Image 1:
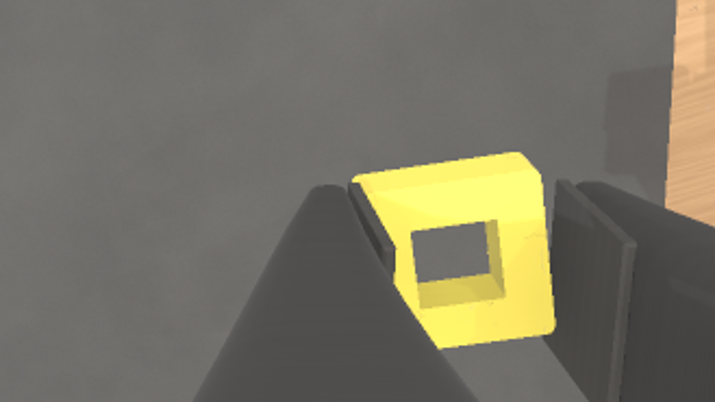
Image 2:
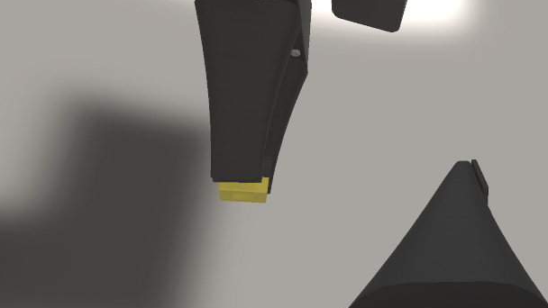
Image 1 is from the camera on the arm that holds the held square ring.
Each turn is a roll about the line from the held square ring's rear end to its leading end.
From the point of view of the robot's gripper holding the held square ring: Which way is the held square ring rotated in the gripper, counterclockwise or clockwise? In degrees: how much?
counterclockwise, 9 degrees

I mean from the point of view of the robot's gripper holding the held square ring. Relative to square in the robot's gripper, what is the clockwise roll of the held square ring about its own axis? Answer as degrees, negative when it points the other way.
-9
